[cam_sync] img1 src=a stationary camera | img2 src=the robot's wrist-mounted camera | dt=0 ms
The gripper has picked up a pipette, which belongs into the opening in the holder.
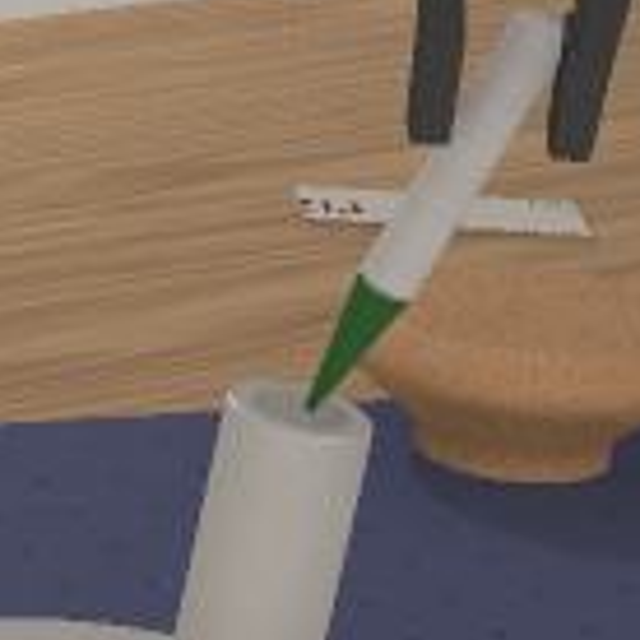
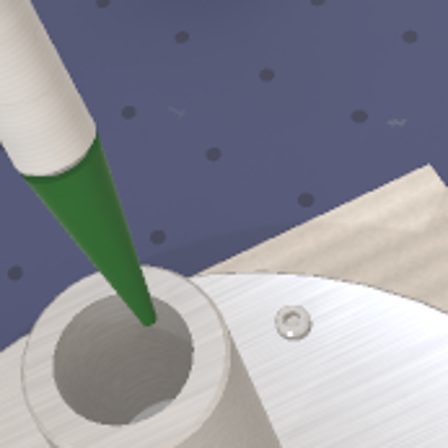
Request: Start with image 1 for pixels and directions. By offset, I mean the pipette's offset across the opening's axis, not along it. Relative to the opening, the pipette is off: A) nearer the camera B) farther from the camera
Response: A
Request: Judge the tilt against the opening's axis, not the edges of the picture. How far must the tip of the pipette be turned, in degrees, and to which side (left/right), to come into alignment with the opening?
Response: 17 degrees, right
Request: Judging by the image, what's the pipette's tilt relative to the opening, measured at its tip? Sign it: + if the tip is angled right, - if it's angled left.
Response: -17°
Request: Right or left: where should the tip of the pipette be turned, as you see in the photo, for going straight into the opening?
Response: right
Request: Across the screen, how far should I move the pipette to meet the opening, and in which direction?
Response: 0.9 mm to the left
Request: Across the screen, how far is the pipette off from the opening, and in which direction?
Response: 0.9 mm to the right
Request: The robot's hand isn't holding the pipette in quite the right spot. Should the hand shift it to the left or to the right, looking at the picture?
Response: It should shift it to the left.
